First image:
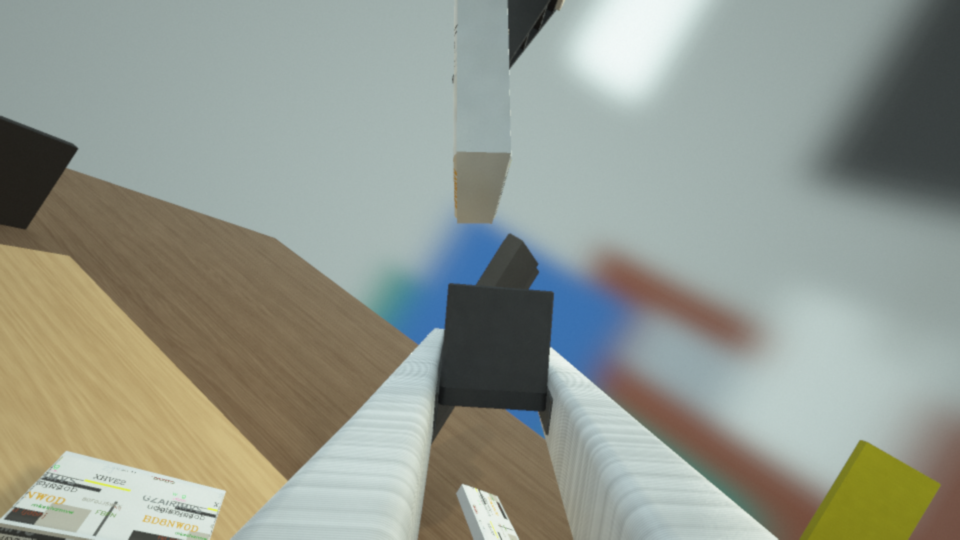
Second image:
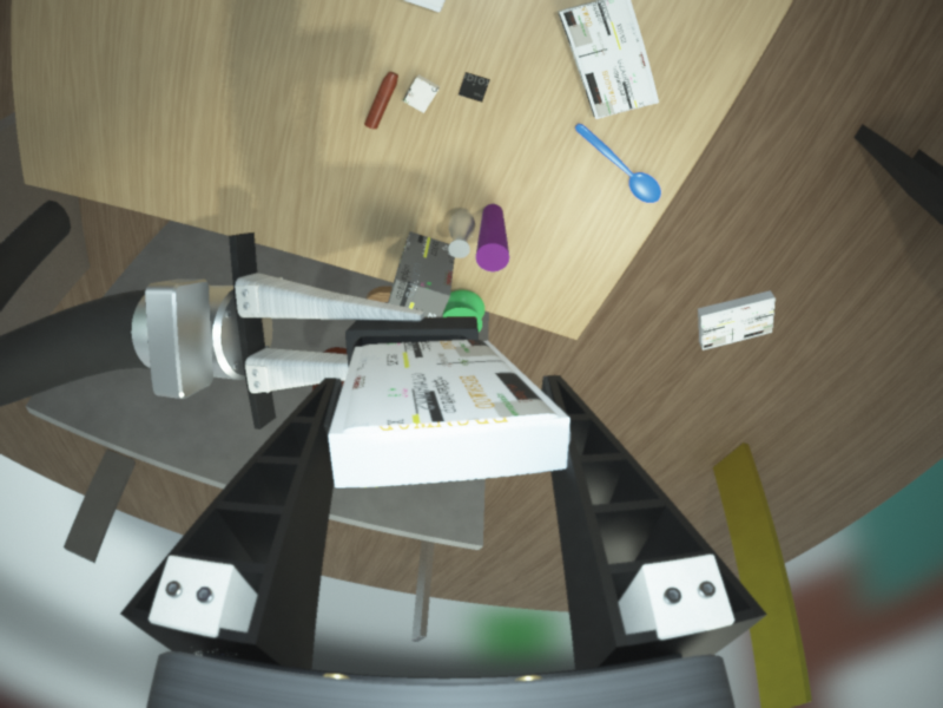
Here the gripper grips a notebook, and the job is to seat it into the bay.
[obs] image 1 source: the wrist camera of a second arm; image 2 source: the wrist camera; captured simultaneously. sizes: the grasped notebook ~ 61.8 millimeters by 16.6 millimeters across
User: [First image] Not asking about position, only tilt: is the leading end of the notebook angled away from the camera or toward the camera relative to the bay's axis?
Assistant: Toward
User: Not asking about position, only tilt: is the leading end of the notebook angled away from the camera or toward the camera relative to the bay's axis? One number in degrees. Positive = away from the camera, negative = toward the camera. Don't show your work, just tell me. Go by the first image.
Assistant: -9
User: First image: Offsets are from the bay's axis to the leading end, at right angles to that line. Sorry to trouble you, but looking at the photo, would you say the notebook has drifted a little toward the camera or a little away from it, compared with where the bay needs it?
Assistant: away
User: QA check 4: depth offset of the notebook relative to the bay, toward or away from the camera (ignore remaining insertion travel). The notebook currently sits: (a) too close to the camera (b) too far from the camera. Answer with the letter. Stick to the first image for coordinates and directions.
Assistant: b
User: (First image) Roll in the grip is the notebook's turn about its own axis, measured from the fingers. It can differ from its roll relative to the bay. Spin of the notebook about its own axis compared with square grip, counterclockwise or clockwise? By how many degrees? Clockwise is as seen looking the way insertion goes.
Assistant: 0 degrees
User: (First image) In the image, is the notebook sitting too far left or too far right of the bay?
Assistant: Left
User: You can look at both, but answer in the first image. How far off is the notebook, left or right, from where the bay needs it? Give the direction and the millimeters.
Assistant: 7 mm left
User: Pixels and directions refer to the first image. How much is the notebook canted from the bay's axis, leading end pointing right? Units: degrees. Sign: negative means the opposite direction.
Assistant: 5
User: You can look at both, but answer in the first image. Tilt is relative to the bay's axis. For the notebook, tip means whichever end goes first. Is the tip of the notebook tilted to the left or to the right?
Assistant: The tip is tilted to the right.
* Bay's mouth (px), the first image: (490, 286)
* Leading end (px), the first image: (478, 196)
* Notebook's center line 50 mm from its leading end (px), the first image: (477, 68)
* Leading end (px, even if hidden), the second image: (423, 359)
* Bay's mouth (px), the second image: (411, 352)
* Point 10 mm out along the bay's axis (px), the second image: (409, 358)
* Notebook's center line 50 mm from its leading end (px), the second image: (434, 391)
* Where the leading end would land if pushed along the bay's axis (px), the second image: (429, 340)
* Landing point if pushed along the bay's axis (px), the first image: (470, 285)
